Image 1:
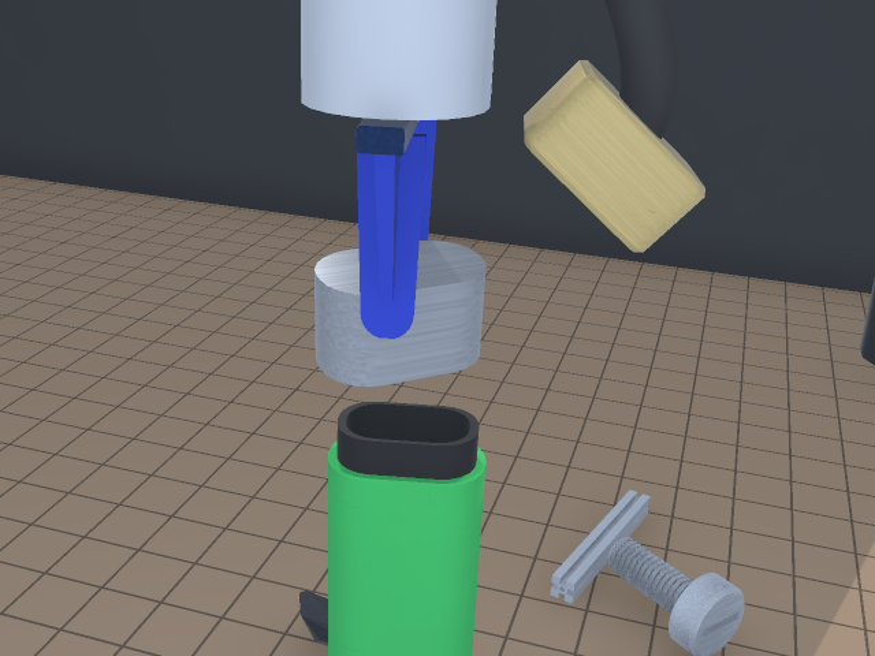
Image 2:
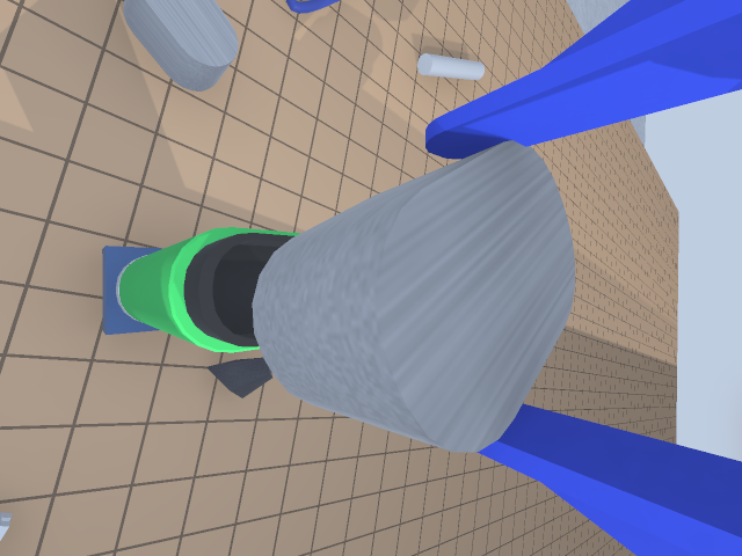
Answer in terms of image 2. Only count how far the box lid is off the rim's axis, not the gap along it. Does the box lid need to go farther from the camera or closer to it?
Closer to the camera, by 3.3 mm.
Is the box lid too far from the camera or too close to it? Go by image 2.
Too far from the camera, by 3.3 mm.
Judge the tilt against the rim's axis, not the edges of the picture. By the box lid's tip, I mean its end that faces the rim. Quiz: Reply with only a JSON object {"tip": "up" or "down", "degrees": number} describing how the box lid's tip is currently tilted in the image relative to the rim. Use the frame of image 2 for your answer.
{"tip": "down", "degrees": 4}
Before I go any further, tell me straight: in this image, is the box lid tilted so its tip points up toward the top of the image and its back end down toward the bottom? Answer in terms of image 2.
No
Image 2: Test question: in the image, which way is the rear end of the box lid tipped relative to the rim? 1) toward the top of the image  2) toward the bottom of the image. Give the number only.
1
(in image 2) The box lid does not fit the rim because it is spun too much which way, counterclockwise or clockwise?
counterclockwise
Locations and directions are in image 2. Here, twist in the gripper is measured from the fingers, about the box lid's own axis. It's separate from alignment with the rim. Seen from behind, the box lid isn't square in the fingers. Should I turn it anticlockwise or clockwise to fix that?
clockwise
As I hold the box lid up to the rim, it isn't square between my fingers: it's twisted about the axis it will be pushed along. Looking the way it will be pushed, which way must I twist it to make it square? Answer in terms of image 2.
Clockwise
